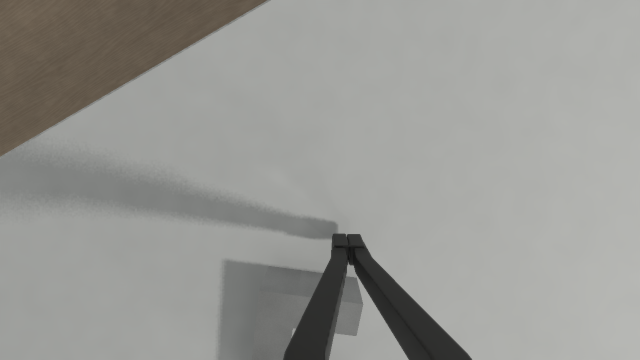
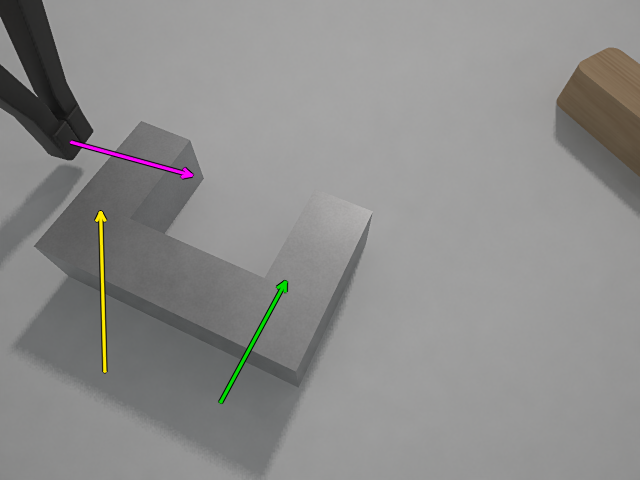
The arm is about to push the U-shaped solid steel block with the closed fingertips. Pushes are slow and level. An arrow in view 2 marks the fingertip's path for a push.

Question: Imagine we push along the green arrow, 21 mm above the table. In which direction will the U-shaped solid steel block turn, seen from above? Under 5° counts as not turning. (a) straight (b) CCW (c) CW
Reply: b
